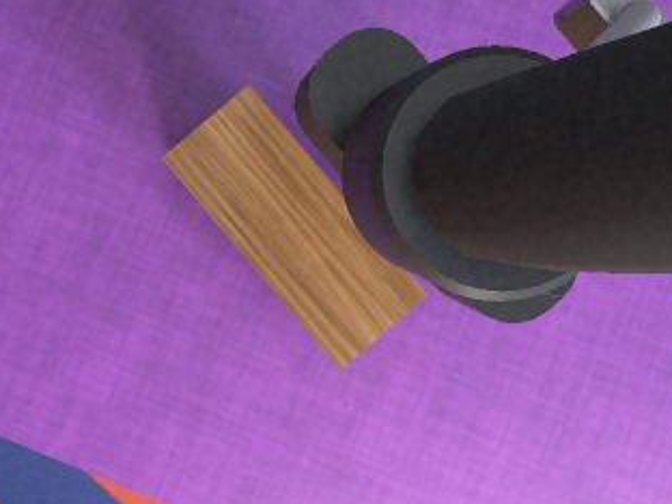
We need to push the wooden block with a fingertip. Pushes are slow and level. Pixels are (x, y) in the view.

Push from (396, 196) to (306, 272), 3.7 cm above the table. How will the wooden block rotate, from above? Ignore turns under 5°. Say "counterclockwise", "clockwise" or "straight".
clockwise
